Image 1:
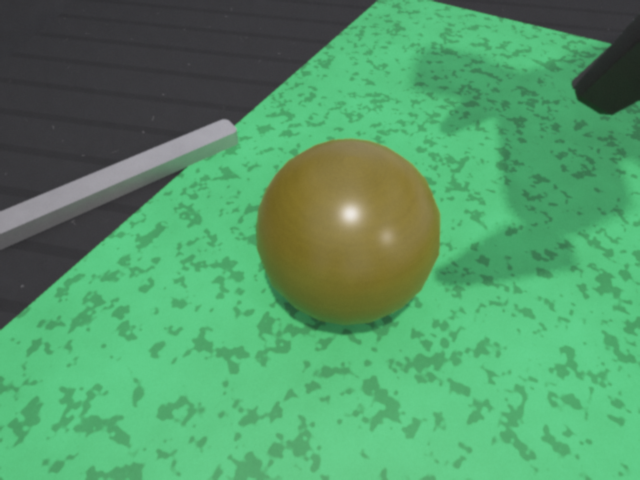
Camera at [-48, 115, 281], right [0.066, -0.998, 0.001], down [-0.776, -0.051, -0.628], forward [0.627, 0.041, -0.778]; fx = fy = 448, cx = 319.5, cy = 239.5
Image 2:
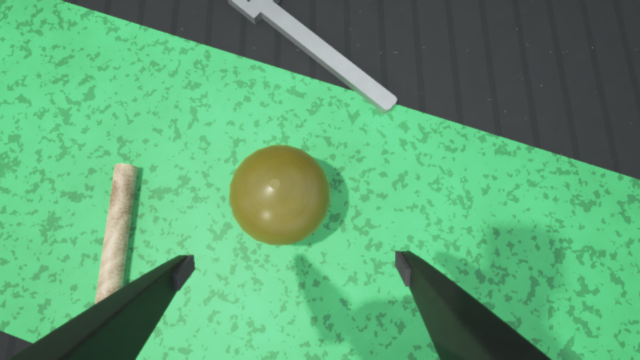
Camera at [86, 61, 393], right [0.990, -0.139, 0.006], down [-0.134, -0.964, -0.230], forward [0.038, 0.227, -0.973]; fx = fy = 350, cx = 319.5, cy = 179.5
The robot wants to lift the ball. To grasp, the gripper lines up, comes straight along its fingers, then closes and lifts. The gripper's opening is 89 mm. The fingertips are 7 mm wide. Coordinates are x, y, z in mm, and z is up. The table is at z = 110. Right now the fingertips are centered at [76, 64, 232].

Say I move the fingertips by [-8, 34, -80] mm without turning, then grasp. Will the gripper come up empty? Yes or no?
No

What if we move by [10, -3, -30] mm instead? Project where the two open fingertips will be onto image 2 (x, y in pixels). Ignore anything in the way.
[233, 265] and [401, 262]

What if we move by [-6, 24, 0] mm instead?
[178, 210] and [372, 207]
